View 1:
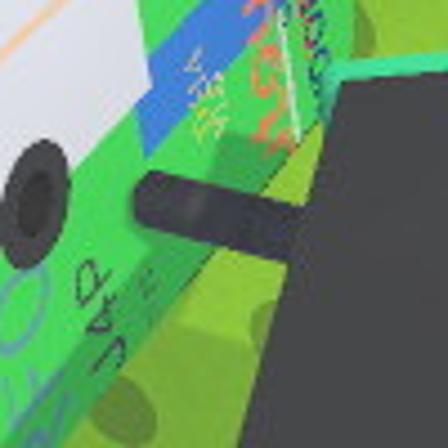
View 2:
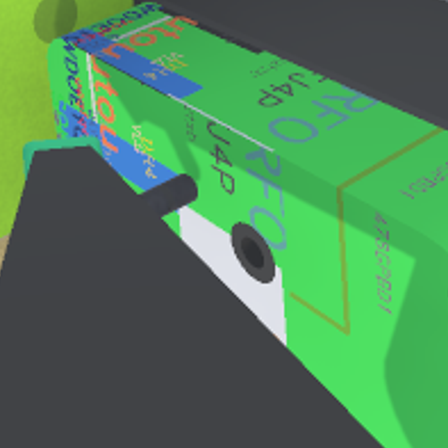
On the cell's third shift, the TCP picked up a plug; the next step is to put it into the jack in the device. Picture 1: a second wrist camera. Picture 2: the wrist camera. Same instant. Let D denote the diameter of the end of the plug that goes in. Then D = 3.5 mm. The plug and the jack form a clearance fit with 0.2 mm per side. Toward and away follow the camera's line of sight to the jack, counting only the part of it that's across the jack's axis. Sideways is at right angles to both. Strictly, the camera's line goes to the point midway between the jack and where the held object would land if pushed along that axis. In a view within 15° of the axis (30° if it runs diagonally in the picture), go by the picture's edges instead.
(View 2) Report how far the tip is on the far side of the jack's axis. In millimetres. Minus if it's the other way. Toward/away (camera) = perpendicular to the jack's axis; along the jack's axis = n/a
3.0
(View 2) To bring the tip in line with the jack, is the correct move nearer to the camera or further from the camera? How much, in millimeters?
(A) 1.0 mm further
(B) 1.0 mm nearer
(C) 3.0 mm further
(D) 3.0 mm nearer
D
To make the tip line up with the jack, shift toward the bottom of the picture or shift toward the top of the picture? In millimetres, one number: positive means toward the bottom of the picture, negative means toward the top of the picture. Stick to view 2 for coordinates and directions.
9.9
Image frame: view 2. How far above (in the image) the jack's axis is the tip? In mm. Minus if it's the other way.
9.9
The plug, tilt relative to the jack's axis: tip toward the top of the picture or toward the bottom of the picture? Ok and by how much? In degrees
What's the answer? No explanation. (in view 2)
1° down
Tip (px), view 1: [141, 196]
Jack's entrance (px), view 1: [35, 204]
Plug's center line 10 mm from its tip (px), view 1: [282, 232]
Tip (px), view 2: [191, 185]
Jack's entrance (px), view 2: [252, 252]
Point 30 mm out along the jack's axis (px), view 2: [44, 375]
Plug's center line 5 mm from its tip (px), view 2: [160, 200]
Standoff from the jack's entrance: 1.1 mm
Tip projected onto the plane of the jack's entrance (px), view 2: [198, 182]
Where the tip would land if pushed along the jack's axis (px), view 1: [126, 193]
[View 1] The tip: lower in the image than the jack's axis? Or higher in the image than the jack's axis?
Higher
